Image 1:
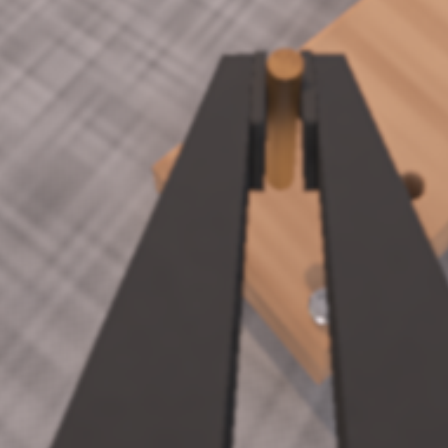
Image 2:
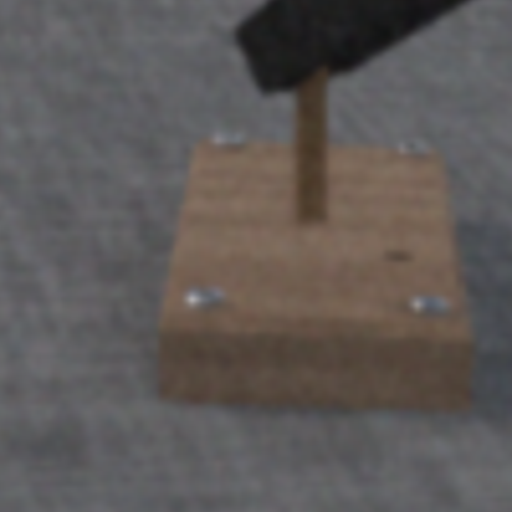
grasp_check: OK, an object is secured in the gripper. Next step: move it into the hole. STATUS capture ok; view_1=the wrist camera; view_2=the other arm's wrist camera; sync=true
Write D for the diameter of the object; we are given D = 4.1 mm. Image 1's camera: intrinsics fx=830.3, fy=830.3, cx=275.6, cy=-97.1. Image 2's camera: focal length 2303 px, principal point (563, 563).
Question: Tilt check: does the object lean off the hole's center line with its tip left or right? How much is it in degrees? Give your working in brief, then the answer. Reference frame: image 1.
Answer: Tip at (280, 176)
30 mm back along its center line: (285, 71)
If it were straight, that would be at (289, 72)
The difference has a component of 4.2 px left
At about 8.44 px/mm, that's 4.2 / 8.44 = 0.5 mm
Its upper end leans asin(0.5 / 30) = 1° that way, so its tip points right
=> 1° right

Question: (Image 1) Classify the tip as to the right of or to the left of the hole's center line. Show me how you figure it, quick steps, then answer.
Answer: Tip at (280, 176), hole at (411, 185)
Gap along the axis ≈ 10.3 mm
Pushed straight in, it lands at (278, 203)
Its miss has a component of 126.1 px left
Scale that way ≈ 6.5 px/mm
Offset = 126.1 / 6.5 = 19.4 mm
=> left

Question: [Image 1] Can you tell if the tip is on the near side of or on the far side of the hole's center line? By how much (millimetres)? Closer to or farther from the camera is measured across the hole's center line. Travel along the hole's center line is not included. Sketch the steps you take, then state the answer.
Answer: Image 1: tip at (280, 176), hole at (411, 185)
Image 2: tip at (310, 218), hole at (397, 256)
Let g be the gap along the axis, d the offset away from image 1's camera, and s the offset to the right in image 1
s ≈ -19.4 mm
In image 1 it looks -6.7 mm out along the axis: 0.42 g + 0.9 d + 0.15 s = -6.7
In image 2 it looks 4.1 mm out along the axis: 0.95 g + 0.26 d + 0.17 s = 4.1
Solving: g = 10.2 mm, d = -9.0 mm
=> 9.0 mm to the near side

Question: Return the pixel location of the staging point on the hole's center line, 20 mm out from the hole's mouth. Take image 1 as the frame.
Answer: (433, 127)

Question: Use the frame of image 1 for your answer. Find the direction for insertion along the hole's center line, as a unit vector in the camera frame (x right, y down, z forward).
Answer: [-0.03, 0.66, 0.75]

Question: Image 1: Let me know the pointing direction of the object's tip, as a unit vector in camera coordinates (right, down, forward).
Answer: [-0.02, 0.66, 0.75]

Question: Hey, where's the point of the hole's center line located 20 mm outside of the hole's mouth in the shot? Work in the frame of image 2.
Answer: (403, 111)

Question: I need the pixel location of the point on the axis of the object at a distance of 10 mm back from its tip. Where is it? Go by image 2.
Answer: (311, 141)

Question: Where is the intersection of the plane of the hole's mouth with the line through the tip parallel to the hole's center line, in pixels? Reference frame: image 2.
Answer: (308, 295)

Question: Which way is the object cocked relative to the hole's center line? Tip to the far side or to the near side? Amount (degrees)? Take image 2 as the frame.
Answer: 0°

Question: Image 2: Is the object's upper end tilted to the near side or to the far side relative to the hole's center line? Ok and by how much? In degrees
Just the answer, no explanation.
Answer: 0°
